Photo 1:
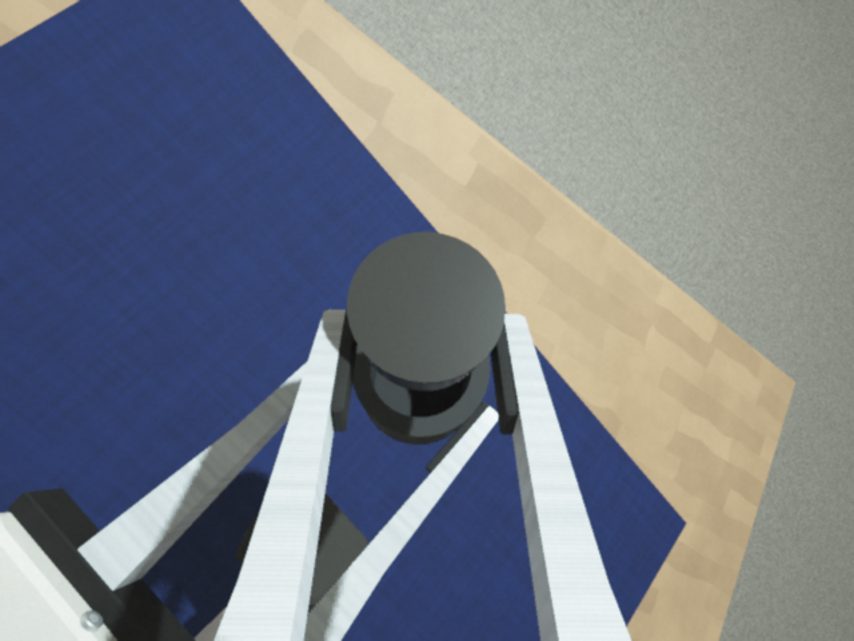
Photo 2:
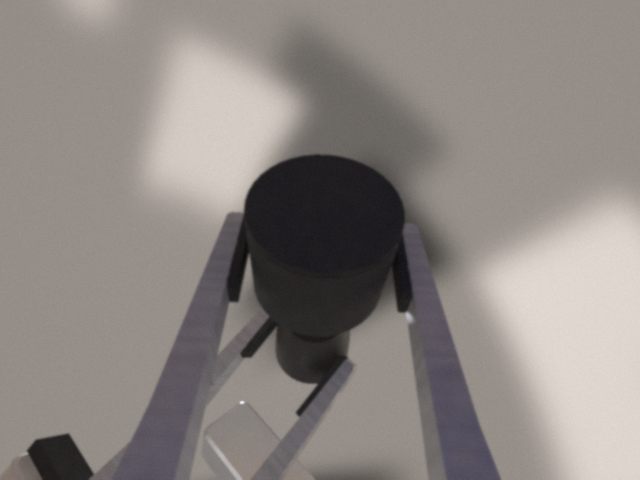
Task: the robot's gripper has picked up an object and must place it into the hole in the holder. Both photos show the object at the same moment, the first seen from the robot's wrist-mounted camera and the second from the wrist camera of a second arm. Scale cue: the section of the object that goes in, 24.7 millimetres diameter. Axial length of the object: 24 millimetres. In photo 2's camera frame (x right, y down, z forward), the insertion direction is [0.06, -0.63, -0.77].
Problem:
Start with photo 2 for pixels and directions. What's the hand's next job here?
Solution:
It's lined up and straight, so slide it straight in.
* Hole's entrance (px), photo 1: (420, 365)
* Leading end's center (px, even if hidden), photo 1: (422, 341)
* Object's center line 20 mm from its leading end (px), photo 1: (425, 311)
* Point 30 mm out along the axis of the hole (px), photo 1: (424, 331)
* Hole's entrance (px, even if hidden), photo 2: (318, 276)
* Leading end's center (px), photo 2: (315, 314)
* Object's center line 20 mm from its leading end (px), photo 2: (312, 342)
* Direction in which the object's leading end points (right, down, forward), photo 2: [0.06, -0.63, -0.77]
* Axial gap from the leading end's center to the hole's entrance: 22 mm
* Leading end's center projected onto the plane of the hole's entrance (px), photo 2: (319, 276)
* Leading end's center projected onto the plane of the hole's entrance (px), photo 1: (420, 364)
